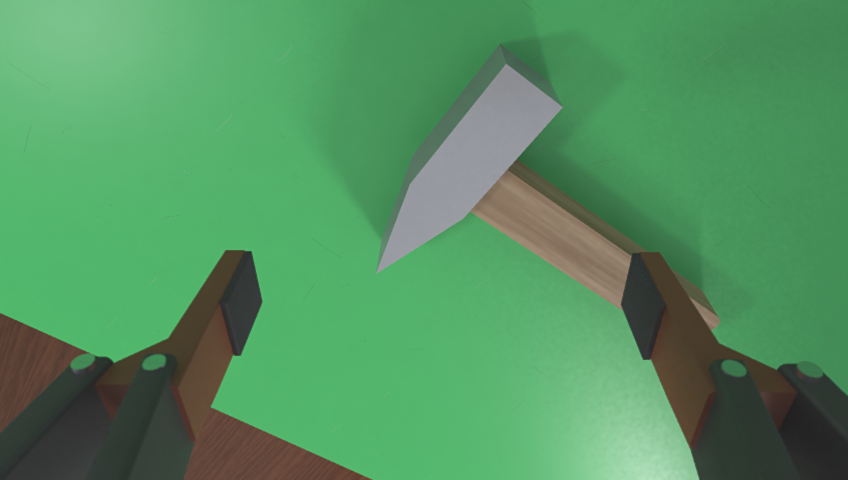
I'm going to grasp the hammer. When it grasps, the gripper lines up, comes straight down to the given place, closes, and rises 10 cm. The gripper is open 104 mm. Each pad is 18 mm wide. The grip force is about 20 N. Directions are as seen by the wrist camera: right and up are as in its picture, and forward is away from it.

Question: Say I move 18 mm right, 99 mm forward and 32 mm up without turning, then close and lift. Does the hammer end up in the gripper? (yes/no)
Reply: no

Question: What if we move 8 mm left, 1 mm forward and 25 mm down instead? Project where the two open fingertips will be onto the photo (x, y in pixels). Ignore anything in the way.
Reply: [232, 363] and [597, 366]

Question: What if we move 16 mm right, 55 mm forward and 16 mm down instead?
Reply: [342, 310] and [617, 312]
